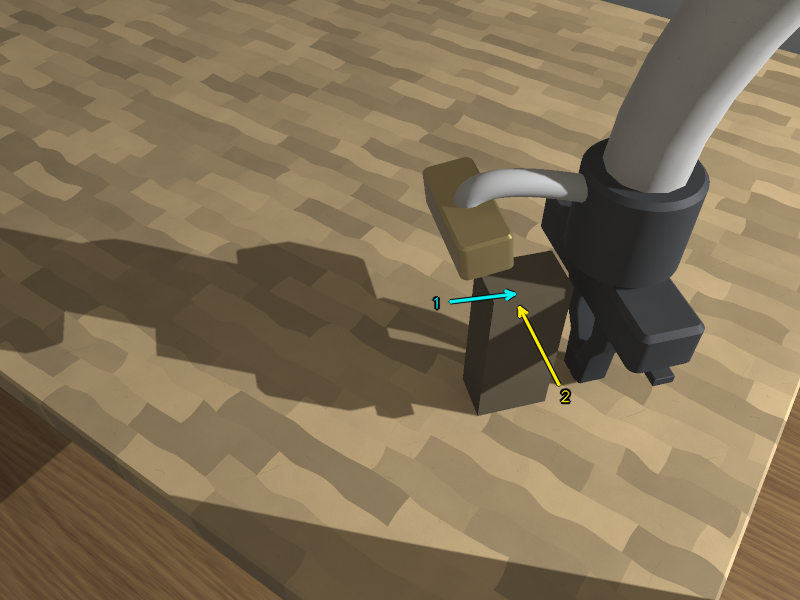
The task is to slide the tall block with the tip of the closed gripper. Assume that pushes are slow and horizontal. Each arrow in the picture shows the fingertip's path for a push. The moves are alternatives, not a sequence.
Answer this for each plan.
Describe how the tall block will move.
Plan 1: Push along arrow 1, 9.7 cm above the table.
It starts to tip over.
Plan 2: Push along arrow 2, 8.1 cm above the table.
It starts to tip over.
